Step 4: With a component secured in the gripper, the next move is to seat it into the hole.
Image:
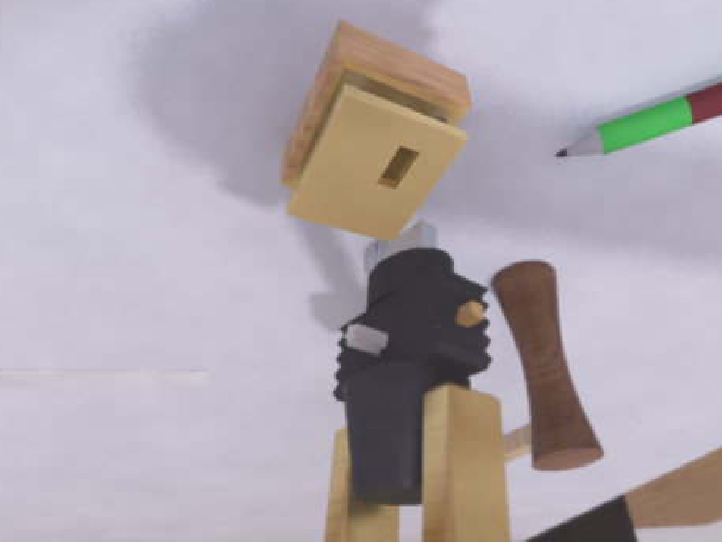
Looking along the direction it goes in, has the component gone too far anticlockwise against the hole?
No

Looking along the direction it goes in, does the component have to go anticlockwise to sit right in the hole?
Yes

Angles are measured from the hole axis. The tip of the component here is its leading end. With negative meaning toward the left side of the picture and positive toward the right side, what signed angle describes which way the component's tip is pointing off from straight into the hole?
+6°

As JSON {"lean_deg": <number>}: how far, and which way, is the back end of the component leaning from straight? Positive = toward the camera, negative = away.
{"lean_deg": -3}

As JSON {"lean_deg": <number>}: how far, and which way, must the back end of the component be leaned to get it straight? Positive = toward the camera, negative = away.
{"lean_deg": 3}

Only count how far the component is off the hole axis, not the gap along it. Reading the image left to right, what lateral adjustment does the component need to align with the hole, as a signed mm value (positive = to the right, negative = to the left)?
-1.9 mm

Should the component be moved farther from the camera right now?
Yes
